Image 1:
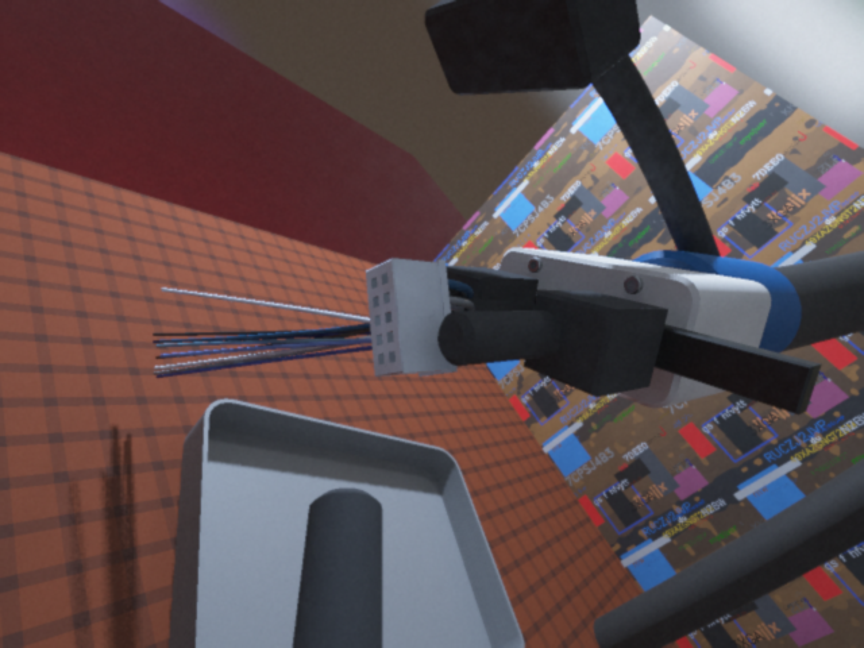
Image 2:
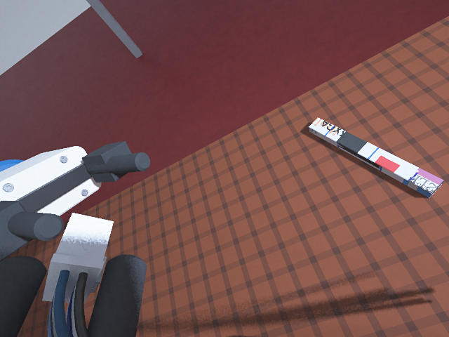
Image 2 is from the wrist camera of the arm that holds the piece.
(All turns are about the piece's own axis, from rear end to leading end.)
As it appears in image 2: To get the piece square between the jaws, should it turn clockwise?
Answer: no
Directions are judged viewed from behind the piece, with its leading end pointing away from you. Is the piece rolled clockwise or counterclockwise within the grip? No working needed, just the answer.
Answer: clockwise
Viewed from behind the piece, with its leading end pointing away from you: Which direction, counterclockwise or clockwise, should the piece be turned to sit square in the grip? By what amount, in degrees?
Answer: counterclockwise, 23.8 degrees
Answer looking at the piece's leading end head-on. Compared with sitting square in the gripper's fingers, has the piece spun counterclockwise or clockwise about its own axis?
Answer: counterclockwise
